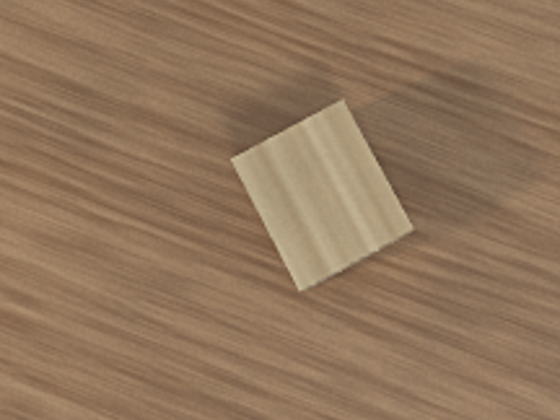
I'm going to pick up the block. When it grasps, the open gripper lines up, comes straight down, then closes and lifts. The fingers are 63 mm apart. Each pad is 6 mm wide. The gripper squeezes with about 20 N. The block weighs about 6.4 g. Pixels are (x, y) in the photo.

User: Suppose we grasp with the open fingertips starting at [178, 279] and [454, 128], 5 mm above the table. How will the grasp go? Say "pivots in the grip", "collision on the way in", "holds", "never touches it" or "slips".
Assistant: holds
